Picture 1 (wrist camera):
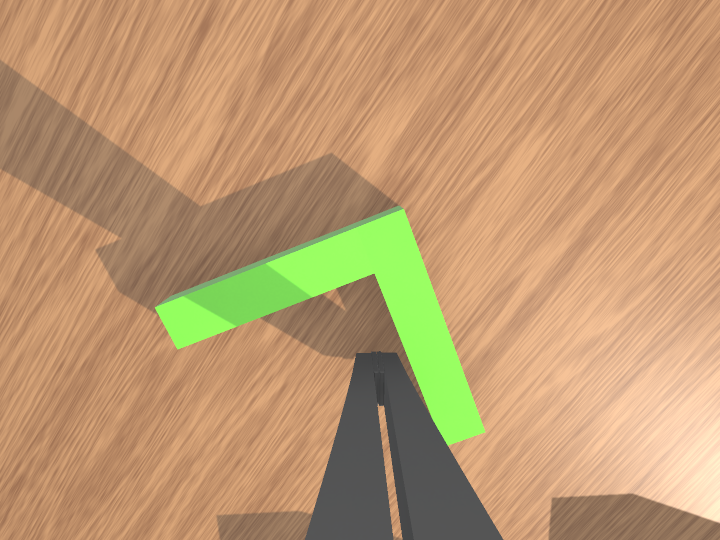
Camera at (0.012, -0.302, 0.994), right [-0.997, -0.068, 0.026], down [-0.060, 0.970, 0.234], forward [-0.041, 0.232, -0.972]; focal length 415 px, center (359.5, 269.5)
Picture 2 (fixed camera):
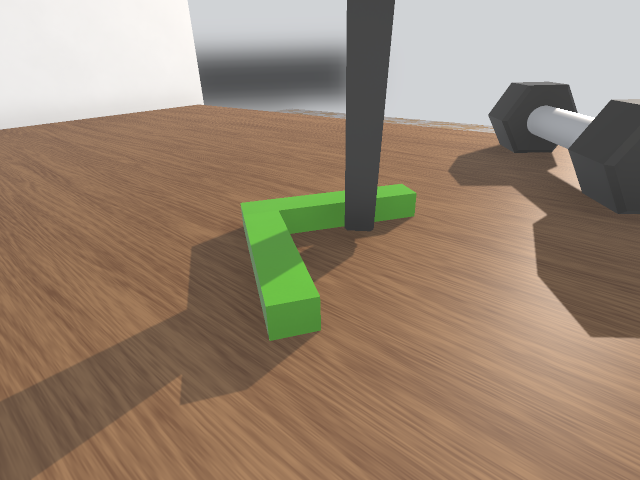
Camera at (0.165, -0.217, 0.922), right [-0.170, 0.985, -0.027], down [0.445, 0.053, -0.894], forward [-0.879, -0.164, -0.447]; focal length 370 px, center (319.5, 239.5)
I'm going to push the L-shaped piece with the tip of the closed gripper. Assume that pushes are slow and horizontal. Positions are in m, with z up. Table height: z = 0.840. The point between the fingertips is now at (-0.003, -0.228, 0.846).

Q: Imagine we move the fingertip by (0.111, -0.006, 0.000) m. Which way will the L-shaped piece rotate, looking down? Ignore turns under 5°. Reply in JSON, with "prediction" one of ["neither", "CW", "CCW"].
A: {"prediction": "neither"}

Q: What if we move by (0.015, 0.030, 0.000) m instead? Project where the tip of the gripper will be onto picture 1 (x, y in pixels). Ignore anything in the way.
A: (333, 432)

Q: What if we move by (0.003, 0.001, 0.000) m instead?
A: (368, 369)
